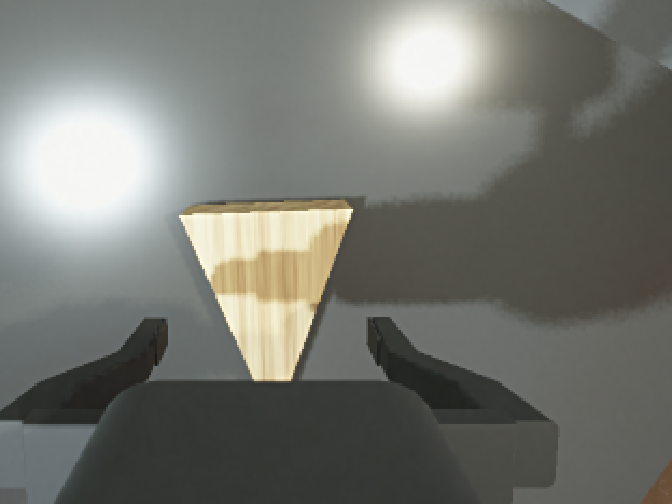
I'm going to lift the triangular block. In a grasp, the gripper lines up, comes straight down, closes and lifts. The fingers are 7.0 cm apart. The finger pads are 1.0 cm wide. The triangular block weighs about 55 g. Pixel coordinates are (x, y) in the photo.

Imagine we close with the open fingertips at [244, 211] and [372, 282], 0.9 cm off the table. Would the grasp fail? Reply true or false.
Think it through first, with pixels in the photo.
Way in: a finger hits the triangular block at [235, 226].
Answer: true
